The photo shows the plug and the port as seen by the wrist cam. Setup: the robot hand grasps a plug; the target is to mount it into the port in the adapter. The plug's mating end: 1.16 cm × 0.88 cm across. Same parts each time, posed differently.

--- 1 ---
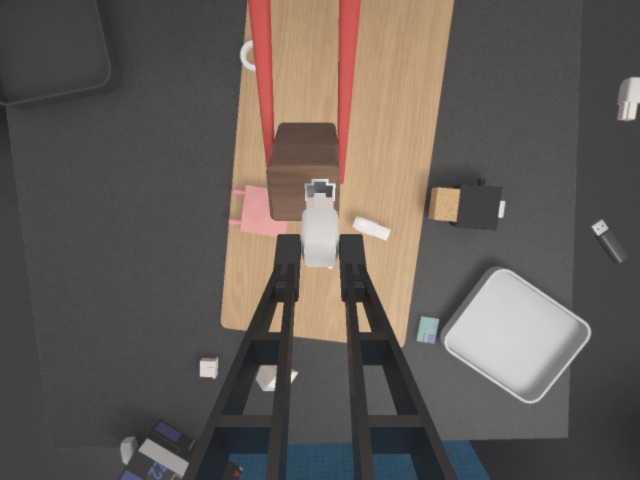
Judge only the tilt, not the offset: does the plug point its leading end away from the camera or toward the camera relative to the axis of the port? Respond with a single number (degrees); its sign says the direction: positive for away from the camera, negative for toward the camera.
0

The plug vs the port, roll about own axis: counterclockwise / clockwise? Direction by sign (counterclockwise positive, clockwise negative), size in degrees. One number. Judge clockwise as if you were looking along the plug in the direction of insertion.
0

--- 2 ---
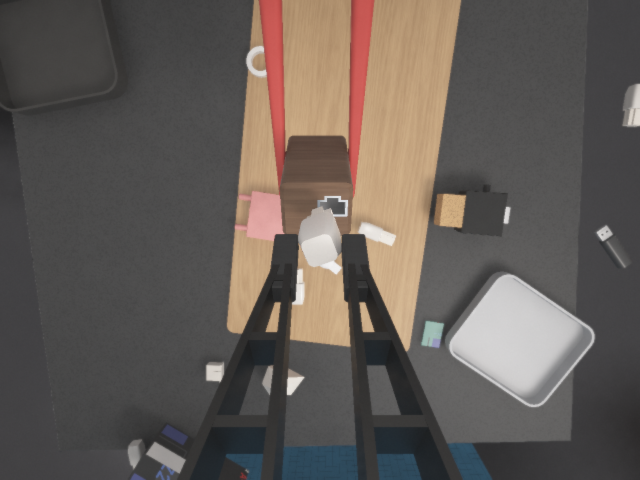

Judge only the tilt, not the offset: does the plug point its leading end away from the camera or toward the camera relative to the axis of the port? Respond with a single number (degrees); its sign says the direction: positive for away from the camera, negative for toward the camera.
15

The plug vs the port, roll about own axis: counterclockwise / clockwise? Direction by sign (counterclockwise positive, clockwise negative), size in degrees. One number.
21

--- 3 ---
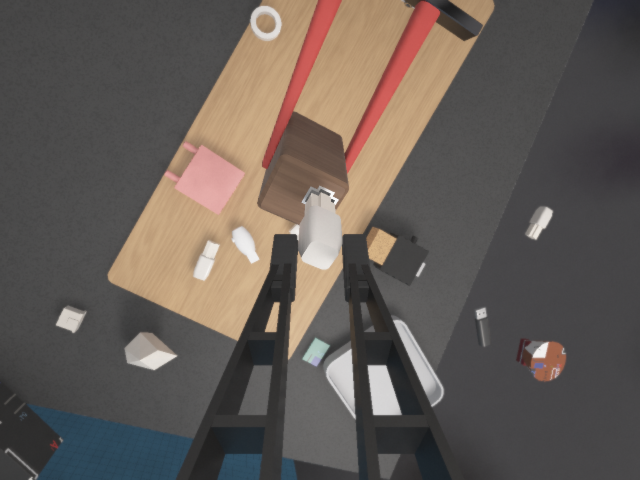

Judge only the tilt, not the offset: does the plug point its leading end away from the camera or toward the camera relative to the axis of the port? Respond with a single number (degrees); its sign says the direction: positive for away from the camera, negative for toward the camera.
0

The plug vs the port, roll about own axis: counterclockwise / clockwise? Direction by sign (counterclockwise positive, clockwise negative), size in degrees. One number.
0

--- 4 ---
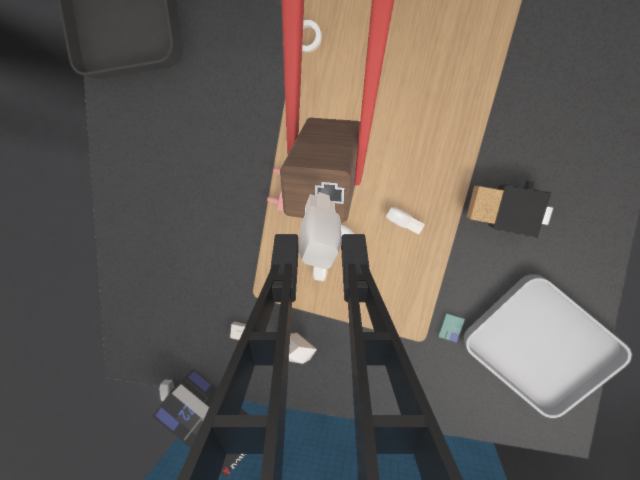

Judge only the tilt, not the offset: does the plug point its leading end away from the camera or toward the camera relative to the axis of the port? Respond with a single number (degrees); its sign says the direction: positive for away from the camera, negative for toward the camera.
7

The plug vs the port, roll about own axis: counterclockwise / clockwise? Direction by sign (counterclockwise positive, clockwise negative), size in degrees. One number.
-20

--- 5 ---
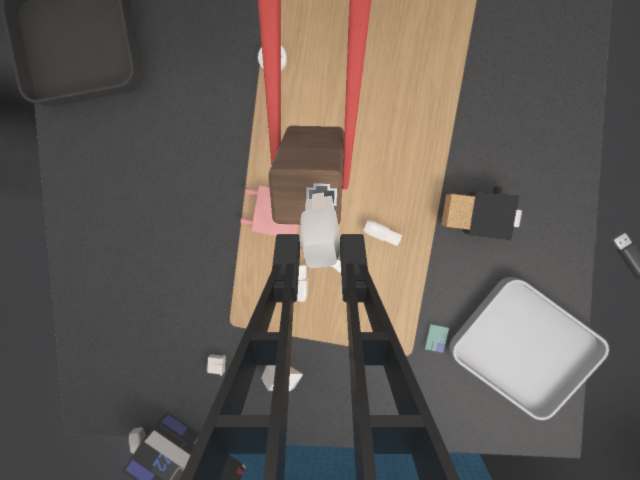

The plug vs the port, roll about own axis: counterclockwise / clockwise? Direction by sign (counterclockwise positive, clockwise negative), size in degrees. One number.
10

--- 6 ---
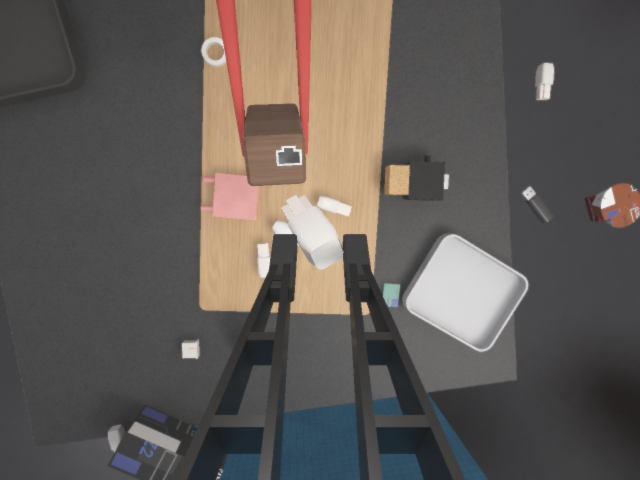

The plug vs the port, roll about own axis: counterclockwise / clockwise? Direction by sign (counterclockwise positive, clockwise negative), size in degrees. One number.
21

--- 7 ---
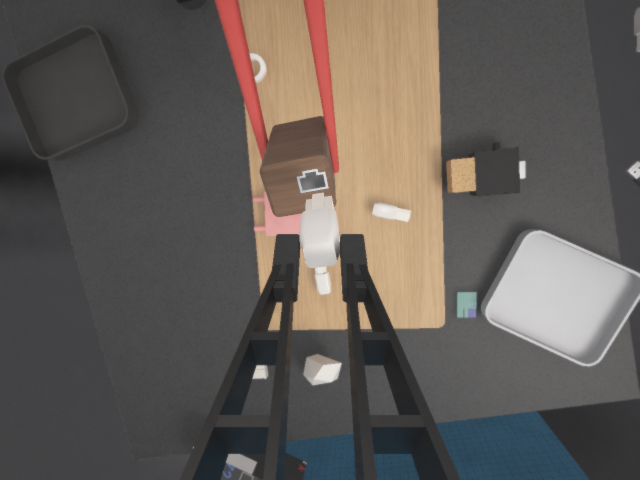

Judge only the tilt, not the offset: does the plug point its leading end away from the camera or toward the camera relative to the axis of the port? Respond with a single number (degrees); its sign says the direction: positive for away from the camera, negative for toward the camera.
0

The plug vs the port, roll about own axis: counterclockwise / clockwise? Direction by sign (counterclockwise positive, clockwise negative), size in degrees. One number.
-1

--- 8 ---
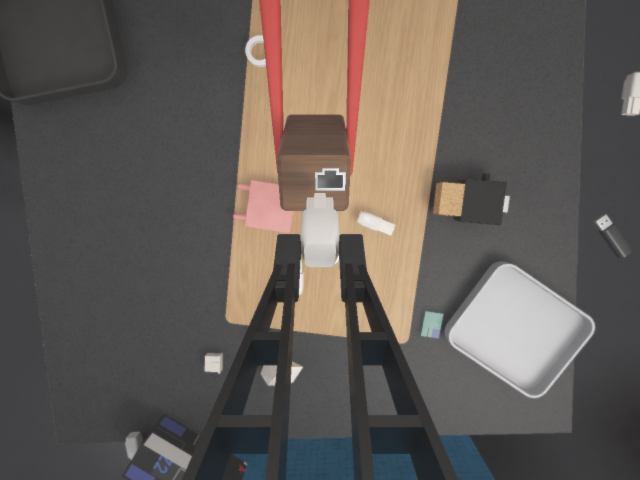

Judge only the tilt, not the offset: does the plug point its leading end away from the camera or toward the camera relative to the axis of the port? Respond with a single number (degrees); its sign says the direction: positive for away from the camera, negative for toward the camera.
0

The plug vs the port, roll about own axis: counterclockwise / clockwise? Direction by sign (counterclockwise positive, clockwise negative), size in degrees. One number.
0
